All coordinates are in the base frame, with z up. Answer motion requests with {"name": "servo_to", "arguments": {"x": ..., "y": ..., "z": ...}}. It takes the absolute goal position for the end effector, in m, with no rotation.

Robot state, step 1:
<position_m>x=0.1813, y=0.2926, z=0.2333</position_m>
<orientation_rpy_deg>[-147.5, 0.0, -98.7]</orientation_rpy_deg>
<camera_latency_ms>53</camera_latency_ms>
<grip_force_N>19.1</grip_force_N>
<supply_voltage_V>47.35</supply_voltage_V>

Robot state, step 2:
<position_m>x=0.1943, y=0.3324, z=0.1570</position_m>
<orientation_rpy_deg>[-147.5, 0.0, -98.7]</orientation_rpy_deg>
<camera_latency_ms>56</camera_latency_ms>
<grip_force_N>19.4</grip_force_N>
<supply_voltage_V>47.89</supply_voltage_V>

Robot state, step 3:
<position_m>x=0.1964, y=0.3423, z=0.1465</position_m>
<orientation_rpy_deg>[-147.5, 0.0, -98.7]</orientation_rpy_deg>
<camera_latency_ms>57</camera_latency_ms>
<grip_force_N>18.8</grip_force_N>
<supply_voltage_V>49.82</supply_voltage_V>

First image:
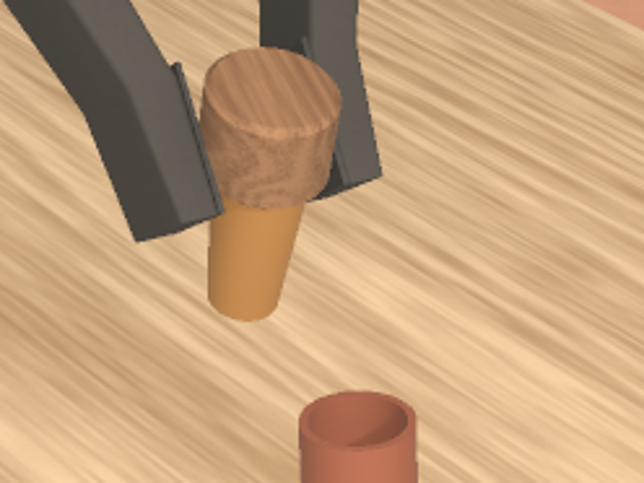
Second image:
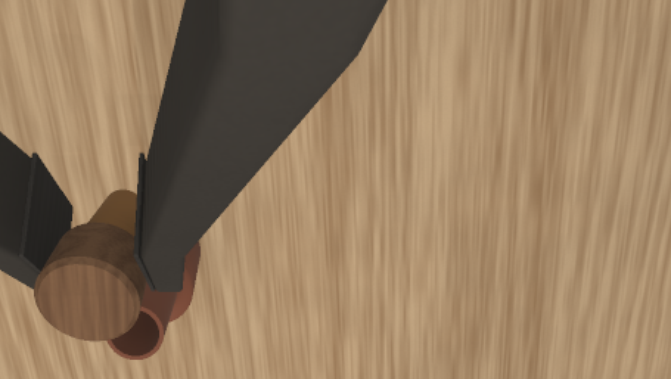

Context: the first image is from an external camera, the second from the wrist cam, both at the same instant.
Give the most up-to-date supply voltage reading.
49.82 V

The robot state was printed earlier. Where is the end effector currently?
x=0.1964, y=0.3423, z=0.1465

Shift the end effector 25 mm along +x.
{"name": "servo_to", "arguments": {"x": 0.2214, "y": 0.3423, "z": 0.1465}}
